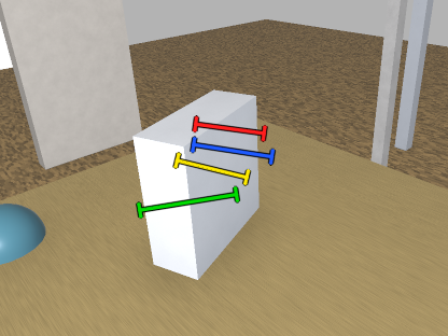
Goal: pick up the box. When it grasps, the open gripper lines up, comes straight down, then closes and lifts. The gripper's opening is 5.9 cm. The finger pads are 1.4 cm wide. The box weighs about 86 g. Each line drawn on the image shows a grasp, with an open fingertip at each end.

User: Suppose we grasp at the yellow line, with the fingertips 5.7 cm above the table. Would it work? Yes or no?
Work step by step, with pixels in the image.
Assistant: Open fingertips: (177, 160) and (246, 177)
Way in: clear.
The fingers overlap it by 4.2 cm from their tips.
Width at the pads: 3.7 cm
Once gripped, the pads press on it head-on.
Weight: about 86 g
Center of mass: (206, 177), 0.2 cm horizontally from the middle of where it's gripped
The pads can hold that.
Answer: Yes
